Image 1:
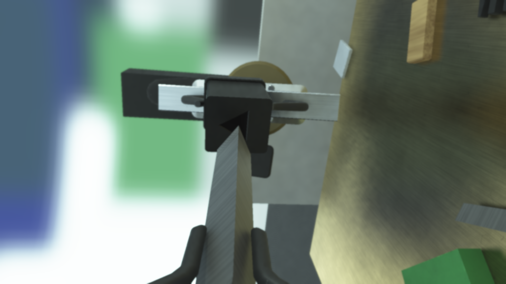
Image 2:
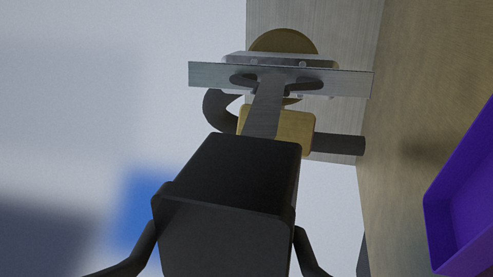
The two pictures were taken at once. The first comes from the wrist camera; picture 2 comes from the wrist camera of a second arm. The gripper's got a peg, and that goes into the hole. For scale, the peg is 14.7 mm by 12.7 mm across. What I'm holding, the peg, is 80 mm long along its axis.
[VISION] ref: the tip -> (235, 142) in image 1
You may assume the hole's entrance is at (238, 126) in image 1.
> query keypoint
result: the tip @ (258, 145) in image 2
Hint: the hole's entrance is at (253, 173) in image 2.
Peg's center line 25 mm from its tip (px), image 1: (233, 172)
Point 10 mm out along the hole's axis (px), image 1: (239, 134)
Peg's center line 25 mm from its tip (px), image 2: (265, 118)
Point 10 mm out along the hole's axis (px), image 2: (259, 158)
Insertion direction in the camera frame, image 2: [-0.25, 0.46, -0.85]
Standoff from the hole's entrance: 19.8 mm
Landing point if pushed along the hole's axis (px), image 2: (246, 172)
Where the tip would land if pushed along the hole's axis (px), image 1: (232, 125)
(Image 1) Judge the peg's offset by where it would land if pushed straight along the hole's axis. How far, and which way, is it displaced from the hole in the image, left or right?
2.5 mm left
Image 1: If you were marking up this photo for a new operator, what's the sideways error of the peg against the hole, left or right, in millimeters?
Left, 2.5 mm
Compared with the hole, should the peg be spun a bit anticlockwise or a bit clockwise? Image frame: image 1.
clockwise
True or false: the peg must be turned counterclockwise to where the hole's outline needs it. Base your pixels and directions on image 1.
False
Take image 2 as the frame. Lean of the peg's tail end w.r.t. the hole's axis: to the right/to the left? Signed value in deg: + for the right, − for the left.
-5
